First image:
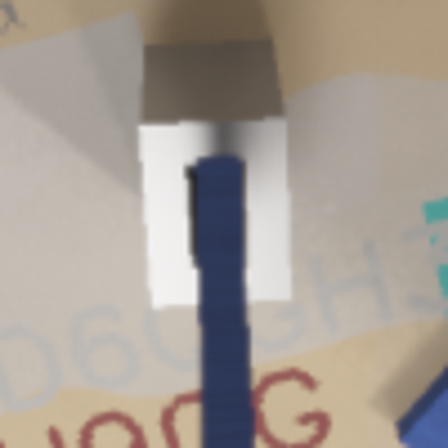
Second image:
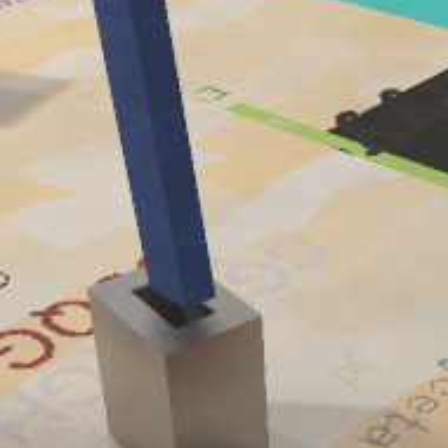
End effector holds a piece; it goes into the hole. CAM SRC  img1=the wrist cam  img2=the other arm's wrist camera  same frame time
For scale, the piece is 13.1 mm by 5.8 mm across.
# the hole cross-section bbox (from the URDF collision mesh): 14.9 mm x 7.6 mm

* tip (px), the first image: [218, 197]
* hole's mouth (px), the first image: [217, 215]
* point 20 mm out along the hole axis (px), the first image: [220, 280]
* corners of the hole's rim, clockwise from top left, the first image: [186, 164], [243, 161], [247, 263], [191, 266]
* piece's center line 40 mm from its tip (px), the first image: [225, 396]
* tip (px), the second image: [182, 292]
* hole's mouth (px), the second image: [172, 301]
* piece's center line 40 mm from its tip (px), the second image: [137, 51]
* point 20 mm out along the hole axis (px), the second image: [161, 196]
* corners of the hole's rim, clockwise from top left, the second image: [131, 290], [168, 276], [214, 312], [176, 327]
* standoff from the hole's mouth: 4 mm
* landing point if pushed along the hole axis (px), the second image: [184, 312]
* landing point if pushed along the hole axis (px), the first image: [217, 186]
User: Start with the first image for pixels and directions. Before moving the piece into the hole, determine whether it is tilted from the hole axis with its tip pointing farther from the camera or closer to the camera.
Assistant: closer
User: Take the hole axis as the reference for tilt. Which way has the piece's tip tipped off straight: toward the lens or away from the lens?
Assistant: Toward the lens, by 10°.
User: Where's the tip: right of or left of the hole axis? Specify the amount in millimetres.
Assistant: 0 mm
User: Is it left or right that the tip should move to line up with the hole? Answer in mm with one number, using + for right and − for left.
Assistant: 0
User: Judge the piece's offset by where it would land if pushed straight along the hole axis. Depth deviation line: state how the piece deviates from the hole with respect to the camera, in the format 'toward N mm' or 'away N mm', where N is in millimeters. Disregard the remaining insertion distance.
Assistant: toward 4 mm
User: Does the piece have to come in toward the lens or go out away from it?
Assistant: out
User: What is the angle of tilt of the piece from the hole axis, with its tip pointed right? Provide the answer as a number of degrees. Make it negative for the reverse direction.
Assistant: 1
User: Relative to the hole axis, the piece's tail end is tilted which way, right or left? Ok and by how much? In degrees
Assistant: left, 1°
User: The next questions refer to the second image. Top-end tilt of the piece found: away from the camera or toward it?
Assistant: The top end is tilted 9° away from the camera.
